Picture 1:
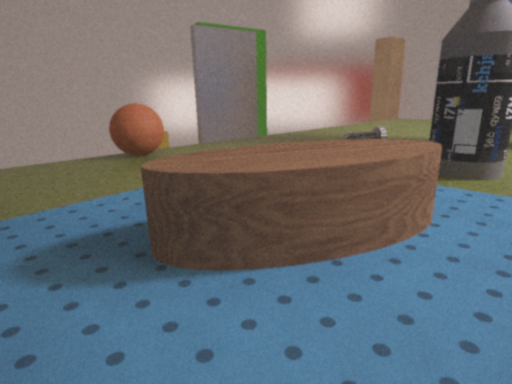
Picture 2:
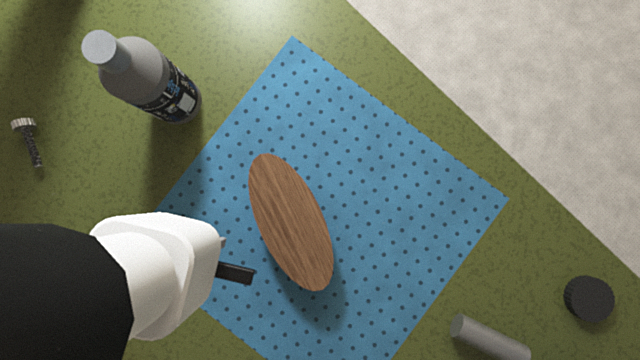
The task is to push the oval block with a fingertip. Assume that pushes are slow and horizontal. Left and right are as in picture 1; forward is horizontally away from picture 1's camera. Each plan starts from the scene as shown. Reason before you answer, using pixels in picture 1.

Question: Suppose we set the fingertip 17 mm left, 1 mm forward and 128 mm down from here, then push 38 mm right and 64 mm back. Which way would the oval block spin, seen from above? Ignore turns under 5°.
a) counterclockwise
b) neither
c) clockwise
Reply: Center of mass: (305, 192)
Path: (263, 189) to (336, 221)
Looking along the push, its line passes 10 mm left of the center of mass.
Pushing on the left turns it clockwise.
Answer: c

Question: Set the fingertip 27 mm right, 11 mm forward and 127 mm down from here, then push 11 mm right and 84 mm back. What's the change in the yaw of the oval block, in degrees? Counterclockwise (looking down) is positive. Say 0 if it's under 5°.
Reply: Center of mass: (305, 192)
Path: (322, 183) to (374, 226)
Looking along the push, its line passes 31 mm left of the center of mass.
Pushing on the left turns it clockwise.
Answer: -39

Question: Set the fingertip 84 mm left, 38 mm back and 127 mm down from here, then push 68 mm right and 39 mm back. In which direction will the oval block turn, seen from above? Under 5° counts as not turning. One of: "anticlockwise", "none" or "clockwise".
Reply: Center of mass: (305, 192)
Path: (155, 206) to (269, 229)
Looking along the push, its line passes 28 mm right of the center of mass.
Pushing on the right turns it counterclockwise.
Answer: anticlockwise

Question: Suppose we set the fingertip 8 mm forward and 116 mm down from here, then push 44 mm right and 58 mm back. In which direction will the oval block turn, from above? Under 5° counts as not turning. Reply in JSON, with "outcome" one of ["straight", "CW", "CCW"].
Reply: Center of mass: (305, 192)
Path: (286, 170) to (373, 192)
Looking along the push, its line passes 34 mm left of the center of mass.
Pushing on the left turns it clockwise.
Answer: {"outcome": "CW"}
